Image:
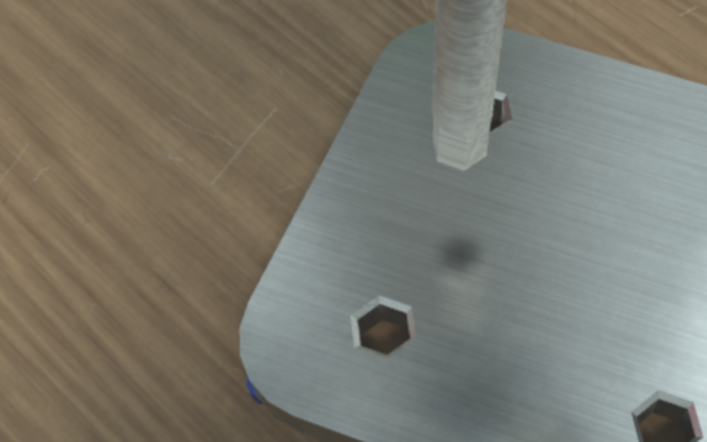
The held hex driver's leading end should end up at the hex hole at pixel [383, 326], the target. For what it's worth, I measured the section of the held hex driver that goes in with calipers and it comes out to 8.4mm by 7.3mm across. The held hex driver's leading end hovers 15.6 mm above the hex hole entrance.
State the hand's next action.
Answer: Tilt the held hex driver's top 2° to the left and 4° away from the viewer, pivoting on its tip. Shift the held hex driver 13.1 mm to the left and 20.8 mm toward the viewer. Then slide it straight in.

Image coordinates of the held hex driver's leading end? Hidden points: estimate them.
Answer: [459, 148]

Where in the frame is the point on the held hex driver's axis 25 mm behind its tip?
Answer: [467, 43]

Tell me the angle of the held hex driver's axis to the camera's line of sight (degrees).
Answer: 32°

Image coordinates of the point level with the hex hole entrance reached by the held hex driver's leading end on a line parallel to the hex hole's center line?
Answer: [459, 205]
